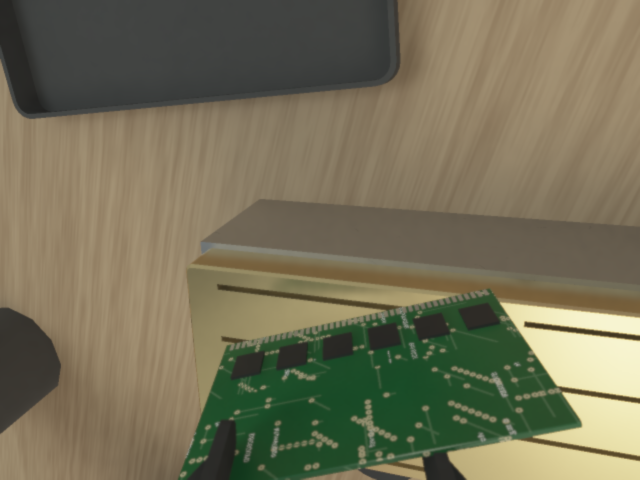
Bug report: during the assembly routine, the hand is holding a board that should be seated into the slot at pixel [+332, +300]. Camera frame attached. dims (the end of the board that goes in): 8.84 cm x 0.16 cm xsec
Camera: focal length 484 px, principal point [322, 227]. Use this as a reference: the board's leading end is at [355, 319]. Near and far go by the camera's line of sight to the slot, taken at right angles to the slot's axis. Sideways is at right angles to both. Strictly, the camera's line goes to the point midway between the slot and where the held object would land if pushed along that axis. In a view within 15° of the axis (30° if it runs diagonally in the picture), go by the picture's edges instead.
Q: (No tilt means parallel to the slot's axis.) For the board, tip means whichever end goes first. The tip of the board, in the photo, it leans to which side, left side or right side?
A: left
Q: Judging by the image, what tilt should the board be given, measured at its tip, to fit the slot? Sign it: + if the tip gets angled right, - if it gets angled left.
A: 13°
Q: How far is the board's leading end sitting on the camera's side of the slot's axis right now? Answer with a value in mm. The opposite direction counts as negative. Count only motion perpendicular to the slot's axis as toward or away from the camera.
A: +3.6
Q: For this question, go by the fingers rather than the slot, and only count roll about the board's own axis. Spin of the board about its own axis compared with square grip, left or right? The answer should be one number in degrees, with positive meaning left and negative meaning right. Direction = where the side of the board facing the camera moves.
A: +14
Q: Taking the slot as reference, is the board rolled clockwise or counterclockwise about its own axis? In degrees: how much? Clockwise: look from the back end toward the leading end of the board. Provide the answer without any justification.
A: counterclockwise, 14 degrees
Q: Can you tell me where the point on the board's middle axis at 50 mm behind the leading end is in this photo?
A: [365, 429]
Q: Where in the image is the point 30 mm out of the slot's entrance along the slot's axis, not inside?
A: [309, 347]
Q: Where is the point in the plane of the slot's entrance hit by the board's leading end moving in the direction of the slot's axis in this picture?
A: [361, 304]
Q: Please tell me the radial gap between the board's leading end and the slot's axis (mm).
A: 10.1 mm
